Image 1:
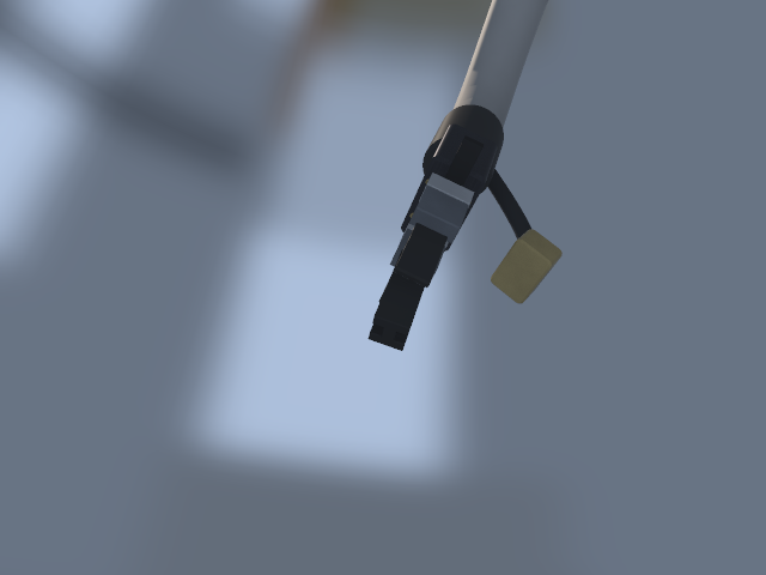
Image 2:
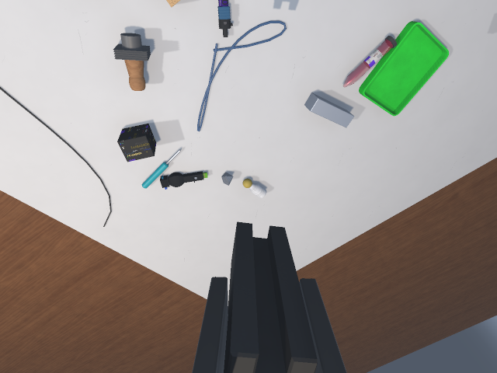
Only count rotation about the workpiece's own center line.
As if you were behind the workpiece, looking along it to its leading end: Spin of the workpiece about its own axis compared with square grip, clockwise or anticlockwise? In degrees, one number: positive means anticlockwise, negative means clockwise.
-7
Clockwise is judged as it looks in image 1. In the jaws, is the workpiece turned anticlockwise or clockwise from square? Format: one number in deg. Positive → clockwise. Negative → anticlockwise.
-7
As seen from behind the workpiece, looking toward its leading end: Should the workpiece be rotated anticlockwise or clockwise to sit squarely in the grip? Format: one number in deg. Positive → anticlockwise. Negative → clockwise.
7
